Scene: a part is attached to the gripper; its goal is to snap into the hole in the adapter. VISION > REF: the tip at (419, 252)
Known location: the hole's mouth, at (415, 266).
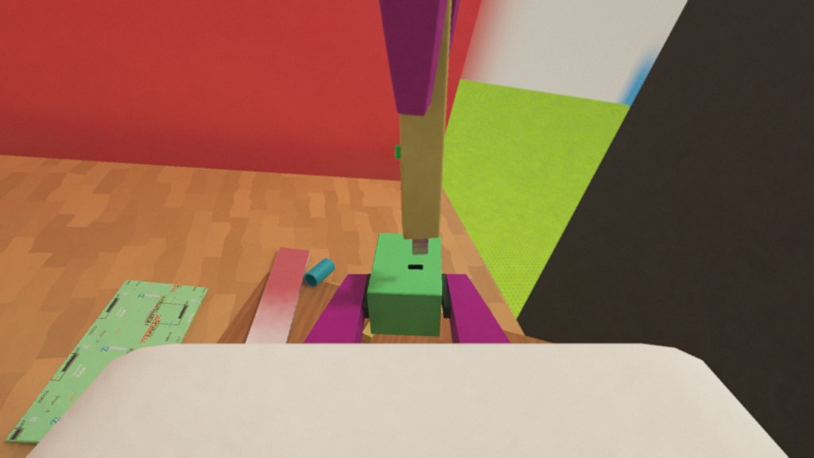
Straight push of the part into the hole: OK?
Not yet. Turn the part 8° clockwise, as seen from its rear end. Shift the part 1.3 mm left and 4.7 mm to the far side. Then guide it straight in.

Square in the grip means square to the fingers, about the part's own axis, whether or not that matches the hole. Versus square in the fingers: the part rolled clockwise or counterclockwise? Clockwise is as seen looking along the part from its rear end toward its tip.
Counterclockwise

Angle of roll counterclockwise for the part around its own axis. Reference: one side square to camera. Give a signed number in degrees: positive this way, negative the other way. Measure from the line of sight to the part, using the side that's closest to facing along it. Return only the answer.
+6

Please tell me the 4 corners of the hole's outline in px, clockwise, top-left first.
(408, 264), (423, 264), (423, 269), (407, 269)

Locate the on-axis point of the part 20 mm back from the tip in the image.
(420, 195)

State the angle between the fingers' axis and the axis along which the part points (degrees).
2

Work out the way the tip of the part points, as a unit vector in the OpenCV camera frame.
[0.01, 0.81, 0.58]

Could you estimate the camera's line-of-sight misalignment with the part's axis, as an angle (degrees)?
51

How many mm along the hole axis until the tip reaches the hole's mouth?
9.8 mm

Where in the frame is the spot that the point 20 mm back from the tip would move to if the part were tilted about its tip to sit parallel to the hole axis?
(420, 195)

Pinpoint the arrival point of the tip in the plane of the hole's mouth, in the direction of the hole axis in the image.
(419, 276)

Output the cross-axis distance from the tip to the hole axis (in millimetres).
4.8

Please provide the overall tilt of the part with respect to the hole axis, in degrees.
0
